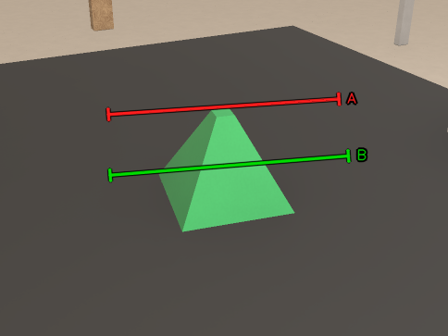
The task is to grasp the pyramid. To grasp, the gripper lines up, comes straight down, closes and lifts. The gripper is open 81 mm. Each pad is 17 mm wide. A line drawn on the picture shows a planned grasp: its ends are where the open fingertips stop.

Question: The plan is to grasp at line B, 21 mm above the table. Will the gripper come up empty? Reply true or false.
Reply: true
